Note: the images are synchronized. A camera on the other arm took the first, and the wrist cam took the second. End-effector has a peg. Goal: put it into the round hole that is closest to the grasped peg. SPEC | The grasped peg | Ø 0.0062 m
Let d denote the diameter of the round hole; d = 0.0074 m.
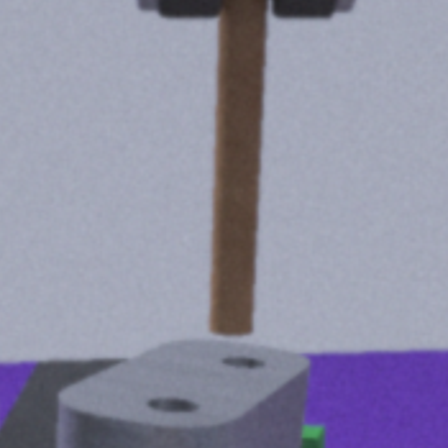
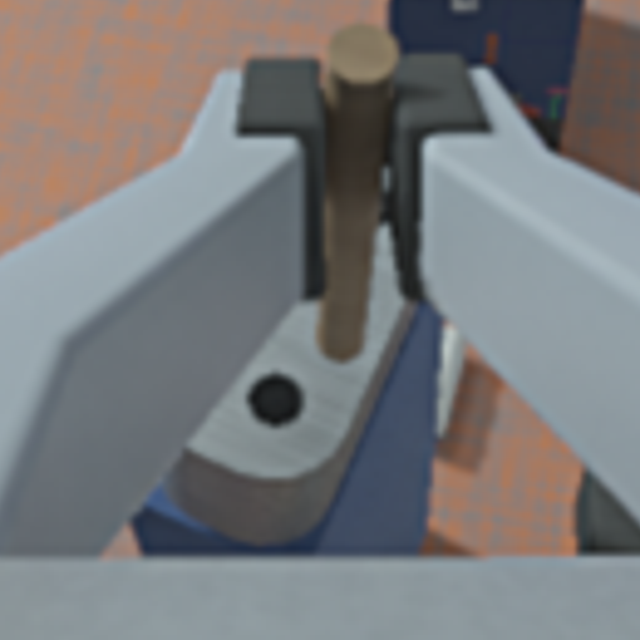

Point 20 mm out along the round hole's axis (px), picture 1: (183, 259)
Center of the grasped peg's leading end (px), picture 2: (340, 339)

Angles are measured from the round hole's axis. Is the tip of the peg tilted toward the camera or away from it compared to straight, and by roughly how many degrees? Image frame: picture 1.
Away from the camera, 2°

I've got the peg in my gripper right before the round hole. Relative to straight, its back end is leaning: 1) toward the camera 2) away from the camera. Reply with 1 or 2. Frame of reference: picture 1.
1
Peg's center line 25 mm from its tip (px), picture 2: (347, 251)
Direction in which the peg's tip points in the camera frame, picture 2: [0.00, 0.52, 0.85]

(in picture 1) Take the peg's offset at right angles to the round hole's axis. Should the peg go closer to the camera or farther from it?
Closer

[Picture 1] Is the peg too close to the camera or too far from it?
Too far
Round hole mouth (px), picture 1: (173, 405)
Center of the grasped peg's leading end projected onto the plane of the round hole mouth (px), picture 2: (334, 373)
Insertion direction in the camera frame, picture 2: [-0.05, 0.55, 0.83]

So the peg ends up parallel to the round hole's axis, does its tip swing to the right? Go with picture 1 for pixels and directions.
No

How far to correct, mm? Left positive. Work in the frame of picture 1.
7.2 mm

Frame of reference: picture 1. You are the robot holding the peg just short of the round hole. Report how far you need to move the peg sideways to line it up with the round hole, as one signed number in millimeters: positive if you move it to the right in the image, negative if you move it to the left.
-7.2 mm
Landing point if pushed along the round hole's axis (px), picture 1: (225, 400)
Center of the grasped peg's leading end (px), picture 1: (230, 331)
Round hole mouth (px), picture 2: (276, 399)
